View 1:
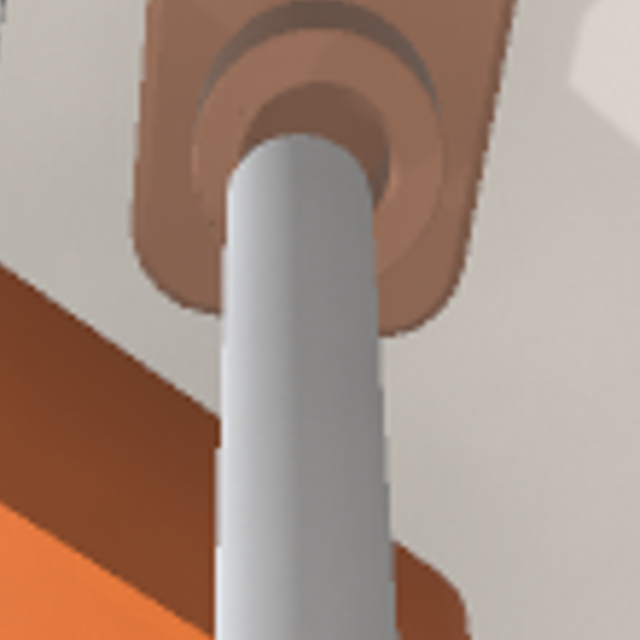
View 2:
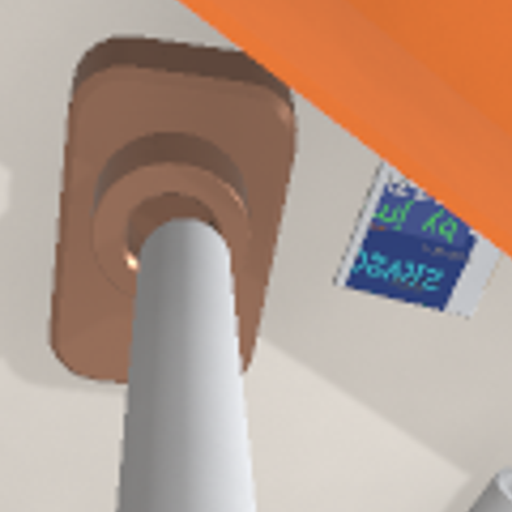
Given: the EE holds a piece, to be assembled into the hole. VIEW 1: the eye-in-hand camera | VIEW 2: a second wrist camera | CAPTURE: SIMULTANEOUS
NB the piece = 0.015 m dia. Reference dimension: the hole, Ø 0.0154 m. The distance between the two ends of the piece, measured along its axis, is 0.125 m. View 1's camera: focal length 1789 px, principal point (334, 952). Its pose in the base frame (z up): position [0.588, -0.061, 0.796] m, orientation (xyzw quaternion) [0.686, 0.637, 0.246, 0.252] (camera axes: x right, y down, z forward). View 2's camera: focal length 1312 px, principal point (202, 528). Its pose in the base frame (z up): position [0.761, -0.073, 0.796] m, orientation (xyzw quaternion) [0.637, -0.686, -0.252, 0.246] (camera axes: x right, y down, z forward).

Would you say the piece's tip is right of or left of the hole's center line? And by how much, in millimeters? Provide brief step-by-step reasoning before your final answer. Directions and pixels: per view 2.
Tip at (184, 263), hole at (170, 239)
Gap along the axis ≈ 9.5 mm
Pushed straight in, it lands at (184, 235)
Its miss has a component of 13.2 px right
Scale that way ≈ 5.9 px/mm
Offset = 13.2 / 5.9 = 2.2 mm
=> 2.2 mm right
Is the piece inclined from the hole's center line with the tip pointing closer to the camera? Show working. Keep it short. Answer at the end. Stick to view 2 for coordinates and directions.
If it were straight, the piece would be seen about 30° from end-on
It's seen about 18° from end-on
Its tail end leans 30 - 18 = 12° closer to the camera, so its tip points farther from the camera
=> No
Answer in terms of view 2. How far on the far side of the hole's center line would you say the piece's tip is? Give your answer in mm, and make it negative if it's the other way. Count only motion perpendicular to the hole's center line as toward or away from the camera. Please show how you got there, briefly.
View 2: tip at (184, 263), hole at (170, 239)
View 1: tip at (299, 204), hole at (319, 167)
Let g be the gap along the axis, d the offset away from view 2's camera, and s the offset to the right in view 2
s ≈ 2.2 mm
In view 2 it looks 4.0 mm out along the axis: 0.48 g + 0.88 d - 0.01 s = 4.0
In view 1 it looks 3.4 mm out along the axis: 0.3 g - 0.95 d - 0.04 s = 3.4
Solving: g = 9.6 mm, d = -0.6 mm
=> -0.6
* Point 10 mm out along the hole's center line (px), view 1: (320, 199)
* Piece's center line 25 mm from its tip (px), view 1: (301, 348)
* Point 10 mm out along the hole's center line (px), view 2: (170, 269)
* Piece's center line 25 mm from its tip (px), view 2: (184, 317)
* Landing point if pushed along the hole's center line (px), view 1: (298, 174)
